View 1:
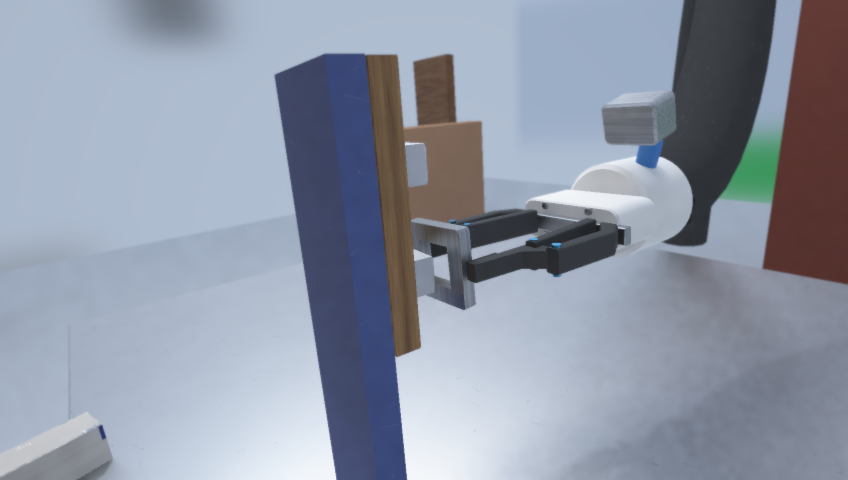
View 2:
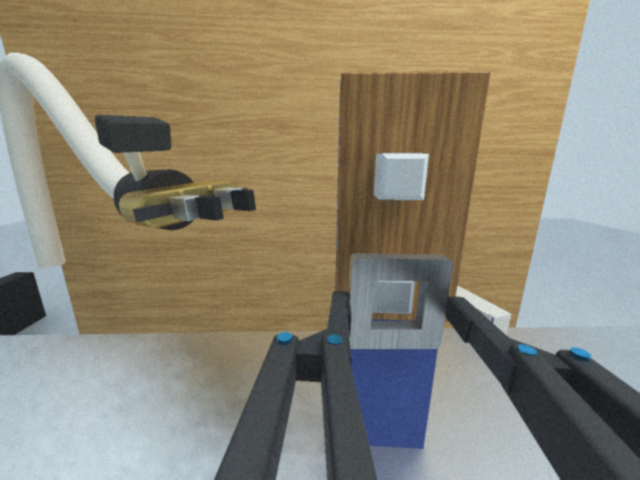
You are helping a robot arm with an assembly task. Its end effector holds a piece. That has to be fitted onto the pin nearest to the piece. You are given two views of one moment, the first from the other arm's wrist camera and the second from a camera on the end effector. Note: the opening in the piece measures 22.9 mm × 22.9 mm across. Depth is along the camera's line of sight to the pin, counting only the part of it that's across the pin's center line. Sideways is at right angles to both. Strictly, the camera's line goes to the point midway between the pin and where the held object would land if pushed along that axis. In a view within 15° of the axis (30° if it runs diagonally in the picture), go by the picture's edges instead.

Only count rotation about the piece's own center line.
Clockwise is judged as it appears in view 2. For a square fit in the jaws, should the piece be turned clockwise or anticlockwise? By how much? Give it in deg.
0.1° clockwise
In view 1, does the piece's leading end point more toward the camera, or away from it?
Toward
